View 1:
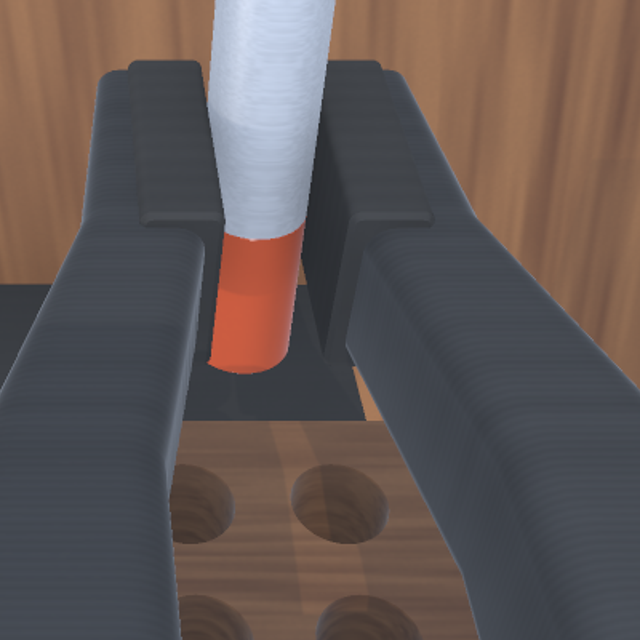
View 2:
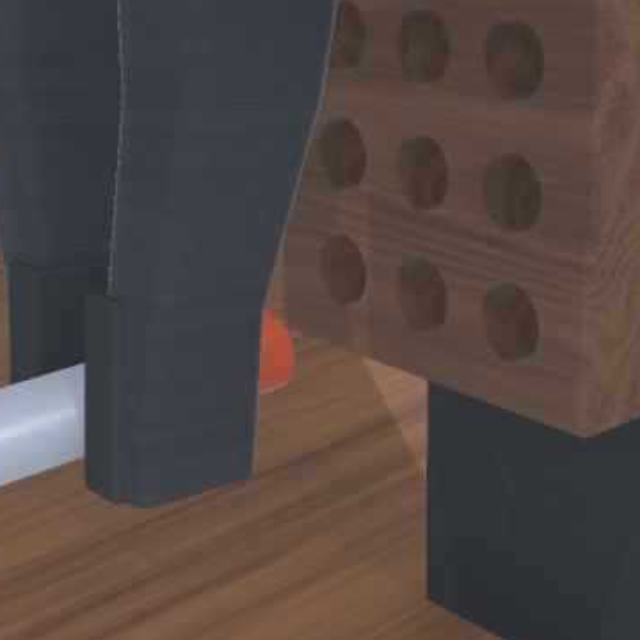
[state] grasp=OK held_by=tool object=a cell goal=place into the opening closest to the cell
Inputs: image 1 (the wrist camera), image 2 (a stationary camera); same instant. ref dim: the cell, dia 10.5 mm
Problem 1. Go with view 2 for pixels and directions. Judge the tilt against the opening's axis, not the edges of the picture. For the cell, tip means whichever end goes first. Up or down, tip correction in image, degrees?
Down 3°

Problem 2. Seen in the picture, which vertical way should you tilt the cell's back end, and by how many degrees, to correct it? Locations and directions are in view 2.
Up, 3°

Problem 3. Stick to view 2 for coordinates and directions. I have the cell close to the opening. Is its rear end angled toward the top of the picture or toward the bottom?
Bottom

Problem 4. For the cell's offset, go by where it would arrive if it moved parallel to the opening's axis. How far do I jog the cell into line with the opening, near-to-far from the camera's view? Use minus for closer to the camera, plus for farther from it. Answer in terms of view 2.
-6 mm

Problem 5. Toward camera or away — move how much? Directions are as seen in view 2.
6 mm toward the camera.

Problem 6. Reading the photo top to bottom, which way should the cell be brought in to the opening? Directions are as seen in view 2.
Toward the top

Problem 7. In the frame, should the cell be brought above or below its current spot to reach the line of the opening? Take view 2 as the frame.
Above

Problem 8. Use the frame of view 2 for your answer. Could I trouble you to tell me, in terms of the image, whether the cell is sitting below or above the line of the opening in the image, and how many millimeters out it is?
Below, 2 mm
